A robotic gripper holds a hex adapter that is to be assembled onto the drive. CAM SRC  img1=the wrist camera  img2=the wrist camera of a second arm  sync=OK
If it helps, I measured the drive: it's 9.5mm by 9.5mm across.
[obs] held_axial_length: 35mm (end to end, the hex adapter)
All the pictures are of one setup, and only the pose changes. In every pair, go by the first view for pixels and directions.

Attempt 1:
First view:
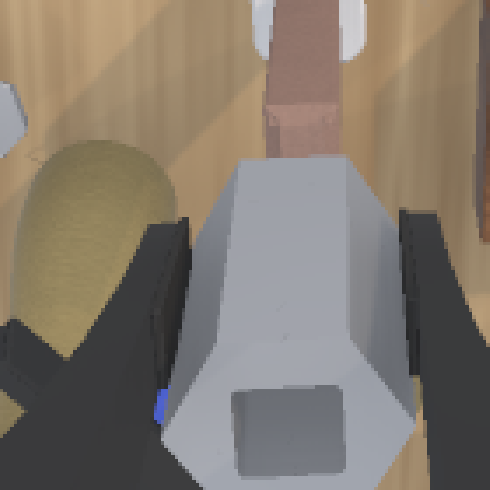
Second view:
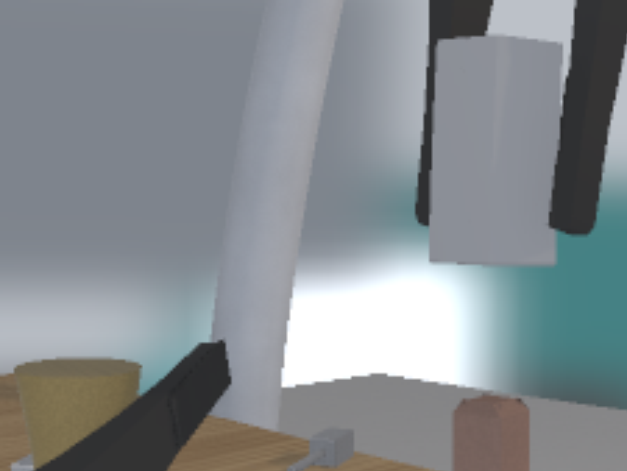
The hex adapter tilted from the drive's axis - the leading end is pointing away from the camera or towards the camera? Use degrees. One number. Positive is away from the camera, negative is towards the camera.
0
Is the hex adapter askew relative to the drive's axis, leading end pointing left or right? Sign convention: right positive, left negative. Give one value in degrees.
0
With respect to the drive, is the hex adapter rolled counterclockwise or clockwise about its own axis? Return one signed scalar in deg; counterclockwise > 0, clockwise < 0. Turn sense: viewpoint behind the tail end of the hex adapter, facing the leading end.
0

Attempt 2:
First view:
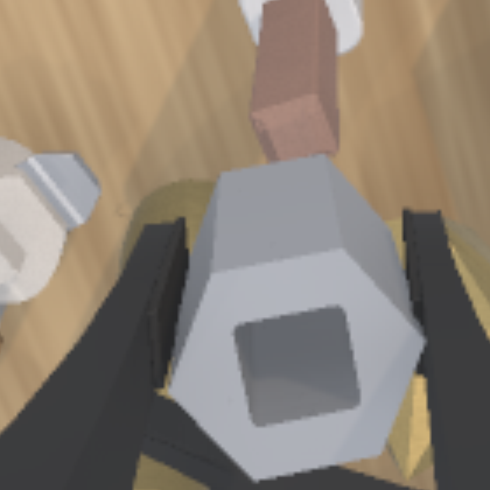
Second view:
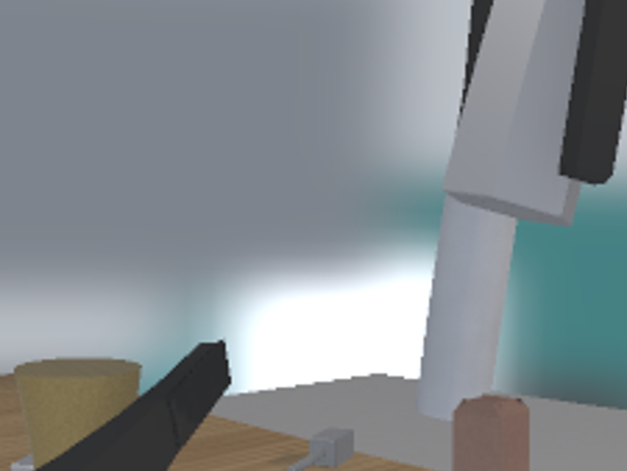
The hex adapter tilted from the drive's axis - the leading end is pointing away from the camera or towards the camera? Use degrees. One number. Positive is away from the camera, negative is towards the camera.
+14
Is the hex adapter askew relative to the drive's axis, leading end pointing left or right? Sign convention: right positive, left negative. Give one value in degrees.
-2
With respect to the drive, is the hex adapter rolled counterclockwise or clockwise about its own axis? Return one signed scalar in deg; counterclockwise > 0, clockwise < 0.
-10
